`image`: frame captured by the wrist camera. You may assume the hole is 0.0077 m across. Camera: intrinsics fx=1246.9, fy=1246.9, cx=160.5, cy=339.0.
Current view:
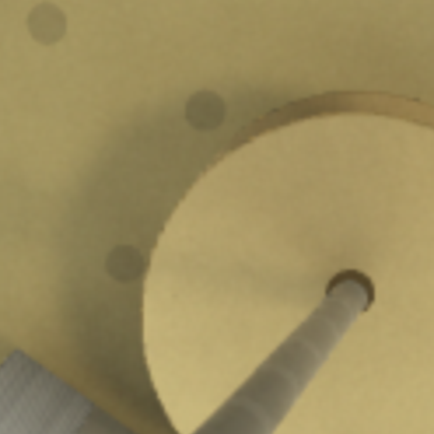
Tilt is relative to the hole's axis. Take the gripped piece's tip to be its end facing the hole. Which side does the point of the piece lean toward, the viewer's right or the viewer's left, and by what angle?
The viewer's right, 6.4°

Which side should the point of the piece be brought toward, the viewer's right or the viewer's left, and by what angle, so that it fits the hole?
The viewer's left, 6.4°

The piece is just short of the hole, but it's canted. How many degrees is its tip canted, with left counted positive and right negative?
-6.4°

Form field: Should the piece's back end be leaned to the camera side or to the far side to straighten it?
The back end should be leaned 6.6° to the far side.

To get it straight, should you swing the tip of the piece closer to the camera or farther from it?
closer
